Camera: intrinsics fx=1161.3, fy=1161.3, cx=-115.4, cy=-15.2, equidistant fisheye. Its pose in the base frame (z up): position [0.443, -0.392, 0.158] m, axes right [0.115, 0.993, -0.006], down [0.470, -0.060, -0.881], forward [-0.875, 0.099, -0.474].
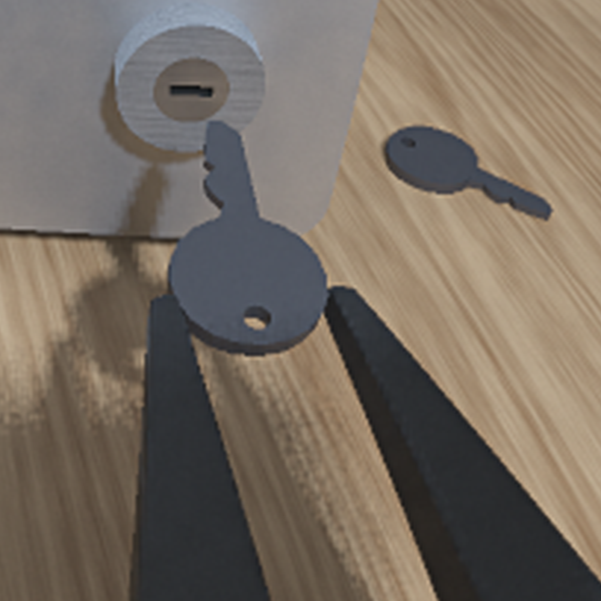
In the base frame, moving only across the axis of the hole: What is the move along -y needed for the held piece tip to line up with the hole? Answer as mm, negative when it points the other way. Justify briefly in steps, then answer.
Move right ≈ -2.6 mm, along [0.23, 0.93, 0.29]
Move to the far side ≈ 3.4 mm, along [0.07, 0.28, -0.96]
y: -2.6 × 0.93 + 3.4 × 0.28 = -1.5 mm
=> 1.5

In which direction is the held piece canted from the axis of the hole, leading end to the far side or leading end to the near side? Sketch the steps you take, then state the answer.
If it were straight, the held piece would be seen about 36° from end-on
It's seen about 46° from end-on
Its back end leans 46 - 36 = 10° to the far side, so its leading end points to the near side
=> near side

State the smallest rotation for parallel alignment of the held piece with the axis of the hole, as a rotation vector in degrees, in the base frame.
[-2, -9, -4]

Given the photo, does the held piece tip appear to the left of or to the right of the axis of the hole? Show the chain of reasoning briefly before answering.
Leading end at (213, 124), hole at (191, 90)
Gap along the axis ≈ 15.9 mm
Pushed straight in, it lands at (203, 72)
Its miss has a component of 14.9 px right
Scale that way ≈ 5.68 px/mm
Offset = 14.9 / 5.68 = 2.6 mm
=> right

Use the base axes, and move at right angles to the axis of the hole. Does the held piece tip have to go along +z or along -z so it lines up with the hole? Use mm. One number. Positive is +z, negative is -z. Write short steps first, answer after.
Move right ≈ -2.6 mm, along [0.23, 0.93, 0.29]
Move to the far side ≈ 3.4 mm, along [0.07, 0.28, -0.96]
z: -2.6 × 0.29 + 3.4 × -0.96 = -4.0 mm
=> -4.0

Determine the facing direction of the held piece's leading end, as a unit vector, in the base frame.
[-0.97, 0.16, 0.16]

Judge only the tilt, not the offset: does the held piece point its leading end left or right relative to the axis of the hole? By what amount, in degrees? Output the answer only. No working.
1° left

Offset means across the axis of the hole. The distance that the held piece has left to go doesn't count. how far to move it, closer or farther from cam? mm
farther, 3.4 mm

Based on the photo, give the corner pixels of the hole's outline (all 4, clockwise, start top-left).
(170, 84), (214, 86), (212, 97), (168, 94)

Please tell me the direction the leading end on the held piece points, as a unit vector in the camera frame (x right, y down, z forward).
[0.05, -0.61, 0.79]
